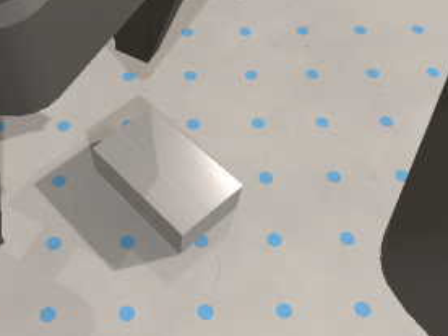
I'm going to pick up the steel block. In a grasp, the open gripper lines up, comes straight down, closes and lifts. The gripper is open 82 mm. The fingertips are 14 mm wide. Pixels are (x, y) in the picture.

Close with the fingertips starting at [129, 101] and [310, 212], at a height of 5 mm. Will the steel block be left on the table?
Yes.
